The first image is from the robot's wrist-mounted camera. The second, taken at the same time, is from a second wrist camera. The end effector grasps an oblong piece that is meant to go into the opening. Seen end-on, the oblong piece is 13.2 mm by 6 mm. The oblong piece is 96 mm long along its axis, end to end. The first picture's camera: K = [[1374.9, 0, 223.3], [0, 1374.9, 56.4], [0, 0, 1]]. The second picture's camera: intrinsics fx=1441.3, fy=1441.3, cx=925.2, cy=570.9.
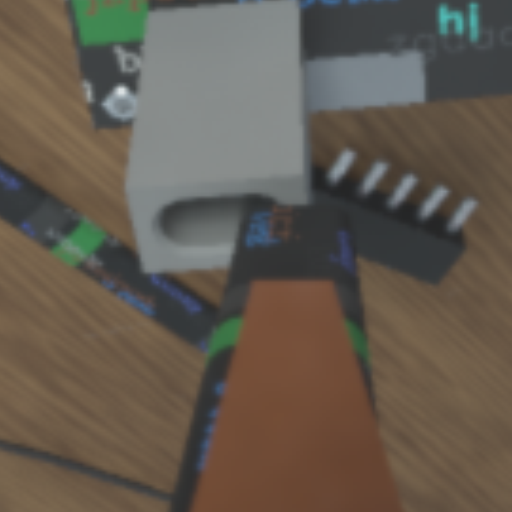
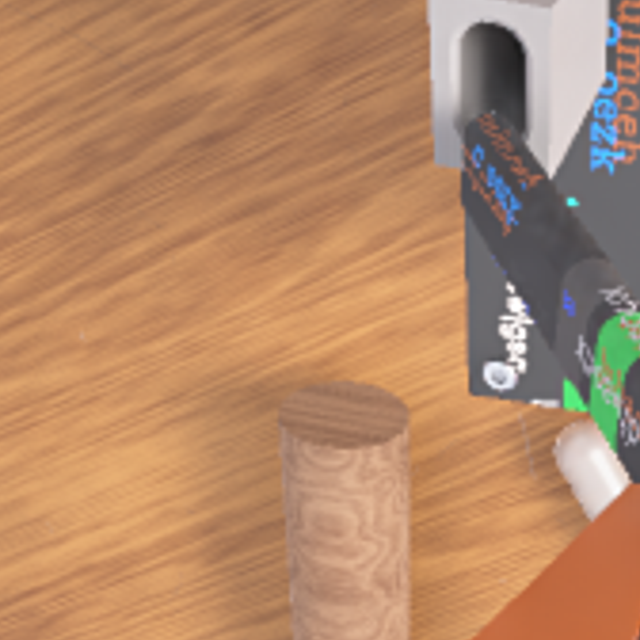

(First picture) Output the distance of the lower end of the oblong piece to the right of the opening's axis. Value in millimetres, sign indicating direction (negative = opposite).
8.7

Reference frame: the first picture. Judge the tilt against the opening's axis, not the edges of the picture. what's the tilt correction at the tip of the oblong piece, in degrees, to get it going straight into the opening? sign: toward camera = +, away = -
+30°

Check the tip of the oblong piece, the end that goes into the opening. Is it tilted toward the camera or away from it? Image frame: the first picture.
Away from it

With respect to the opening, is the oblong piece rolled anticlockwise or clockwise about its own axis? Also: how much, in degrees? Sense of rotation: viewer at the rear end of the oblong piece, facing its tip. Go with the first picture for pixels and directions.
clockwise, 5 degrees

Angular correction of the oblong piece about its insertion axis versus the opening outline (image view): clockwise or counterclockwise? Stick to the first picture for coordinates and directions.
counterclockwise

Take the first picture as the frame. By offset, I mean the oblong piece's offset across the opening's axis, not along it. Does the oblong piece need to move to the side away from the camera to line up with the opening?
Yes

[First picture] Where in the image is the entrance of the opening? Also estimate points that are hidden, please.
(221, 225)

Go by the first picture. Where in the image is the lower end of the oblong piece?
(296, 230)

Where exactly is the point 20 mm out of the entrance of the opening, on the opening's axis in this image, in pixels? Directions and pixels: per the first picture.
(216, 354)

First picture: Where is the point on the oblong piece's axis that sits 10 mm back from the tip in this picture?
(295, 250)

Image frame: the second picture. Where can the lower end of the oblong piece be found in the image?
(487, 166)

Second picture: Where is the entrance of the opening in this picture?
(491, 89)

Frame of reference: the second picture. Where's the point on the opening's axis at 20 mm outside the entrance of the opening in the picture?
(444, 155)

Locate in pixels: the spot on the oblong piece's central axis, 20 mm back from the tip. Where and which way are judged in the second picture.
(540, 247)

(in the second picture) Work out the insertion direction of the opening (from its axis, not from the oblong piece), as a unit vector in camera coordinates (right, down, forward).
[0.01, -0.61, 0.79]

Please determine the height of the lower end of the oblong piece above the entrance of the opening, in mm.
1.7 mm

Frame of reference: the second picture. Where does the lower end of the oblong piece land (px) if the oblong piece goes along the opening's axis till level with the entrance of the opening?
(491, 161)

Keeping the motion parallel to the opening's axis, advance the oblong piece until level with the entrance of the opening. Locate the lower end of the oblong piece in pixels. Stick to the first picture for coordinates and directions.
(295, 220)

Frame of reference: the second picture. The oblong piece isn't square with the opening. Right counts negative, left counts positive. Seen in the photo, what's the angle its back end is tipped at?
-29°

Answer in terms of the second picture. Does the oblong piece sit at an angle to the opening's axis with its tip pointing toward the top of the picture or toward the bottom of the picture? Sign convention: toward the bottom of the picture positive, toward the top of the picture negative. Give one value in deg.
-6

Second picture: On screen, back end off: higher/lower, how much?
Lower, 6°
